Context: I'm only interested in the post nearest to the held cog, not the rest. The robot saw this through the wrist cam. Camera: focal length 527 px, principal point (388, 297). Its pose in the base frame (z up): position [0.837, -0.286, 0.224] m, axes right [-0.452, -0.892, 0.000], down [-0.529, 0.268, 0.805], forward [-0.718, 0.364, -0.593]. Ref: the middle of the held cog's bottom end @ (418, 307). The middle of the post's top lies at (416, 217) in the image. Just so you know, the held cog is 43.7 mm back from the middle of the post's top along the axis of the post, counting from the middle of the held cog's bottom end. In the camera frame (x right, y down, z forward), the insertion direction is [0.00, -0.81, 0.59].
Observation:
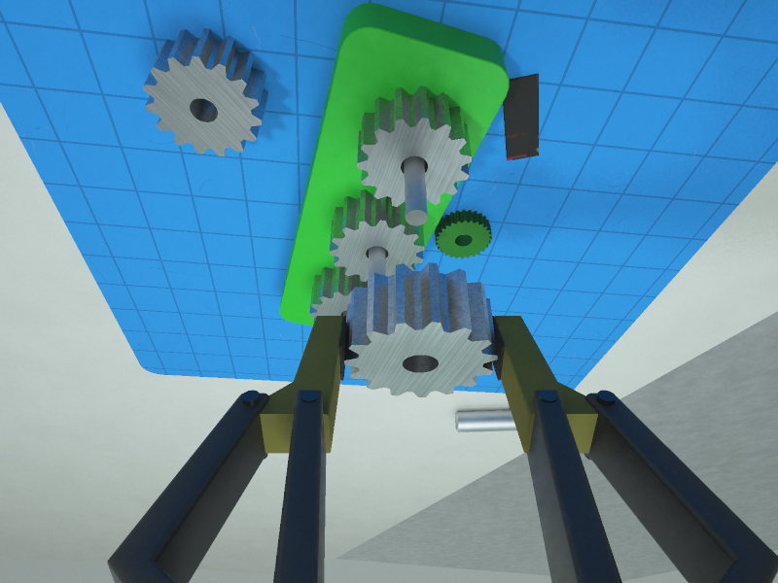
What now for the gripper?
It's lined up and straight, so slide it straight on.

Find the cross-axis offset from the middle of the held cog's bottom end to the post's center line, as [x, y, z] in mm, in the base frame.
[0.0, -0.8, 0.0]

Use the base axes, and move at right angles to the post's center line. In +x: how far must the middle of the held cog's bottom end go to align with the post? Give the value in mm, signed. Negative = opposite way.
0.0

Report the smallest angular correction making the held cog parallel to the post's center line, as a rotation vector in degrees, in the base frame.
[0, 0, 0]

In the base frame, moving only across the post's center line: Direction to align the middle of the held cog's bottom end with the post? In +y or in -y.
-y

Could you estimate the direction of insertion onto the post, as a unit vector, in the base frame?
[0.00, 0.00, -1.00]

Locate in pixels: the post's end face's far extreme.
(416, 225)

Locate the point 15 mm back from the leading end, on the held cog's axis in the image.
(419, 344)

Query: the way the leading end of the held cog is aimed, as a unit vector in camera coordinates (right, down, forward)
[0.00, -0.81, 0.59]

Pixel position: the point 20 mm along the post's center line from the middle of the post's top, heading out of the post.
(418, 255)

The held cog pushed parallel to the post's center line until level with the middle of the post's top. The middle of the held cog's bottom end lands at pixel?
(414, 218)
